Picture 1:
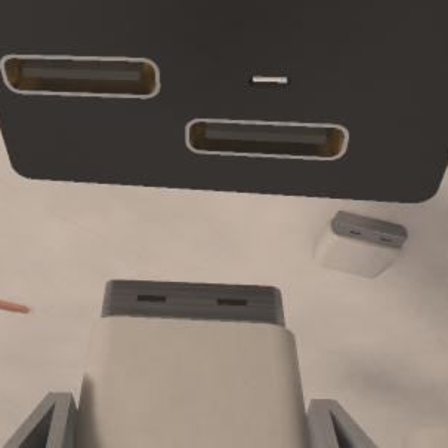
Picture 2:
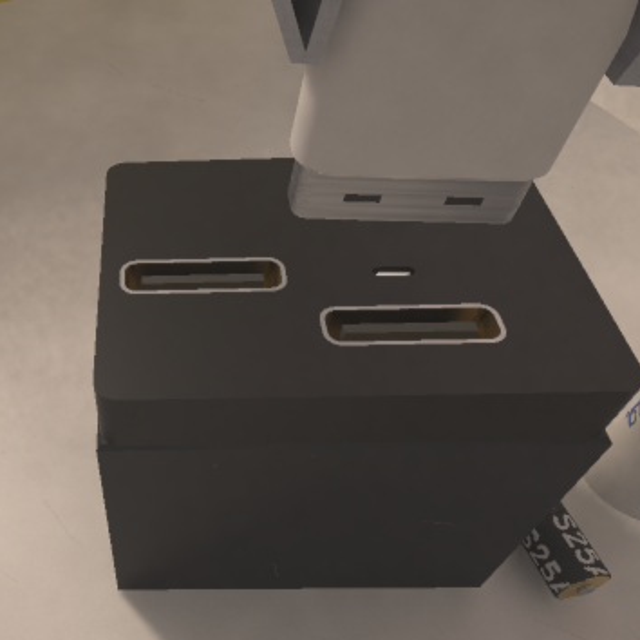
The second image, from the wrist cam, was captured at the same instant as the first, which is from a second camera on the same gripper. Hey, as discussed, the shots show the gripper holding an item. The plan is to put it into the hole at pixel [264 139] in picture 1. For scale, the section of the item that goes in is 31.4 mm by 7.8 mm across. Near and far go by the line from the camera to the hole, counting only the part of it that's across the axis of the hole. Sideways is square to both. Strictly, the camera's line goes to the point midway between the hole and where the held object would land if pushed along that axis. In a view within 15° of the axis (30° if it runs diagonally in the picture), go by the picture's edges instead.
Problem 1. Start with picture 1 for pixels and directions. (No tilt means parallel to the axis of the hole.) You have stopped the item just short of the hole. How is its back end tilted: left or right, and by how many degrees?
Right, 3°

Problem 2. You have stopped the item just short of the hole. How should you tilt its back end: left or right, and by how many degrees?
Left, 3°

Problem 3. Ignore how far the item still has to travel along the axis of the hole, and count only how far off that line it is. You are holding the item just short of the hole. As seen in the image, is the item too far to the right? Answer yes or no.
No

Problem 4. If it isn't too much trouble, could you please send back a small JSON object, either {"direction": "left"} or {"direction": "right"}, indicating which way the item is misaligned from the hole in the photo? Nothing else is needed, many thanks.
{"direction": "left"}

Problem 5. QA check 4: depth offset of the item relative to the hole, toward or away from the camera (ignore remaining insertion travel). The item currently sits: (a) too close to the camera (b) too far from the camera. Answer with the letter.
b

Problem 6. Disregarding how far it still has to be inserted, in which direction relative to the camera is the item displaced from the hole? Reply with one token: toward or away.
away

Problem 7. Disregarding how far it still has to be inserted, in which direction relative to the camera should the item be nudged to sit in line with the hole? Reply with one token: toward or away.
toward
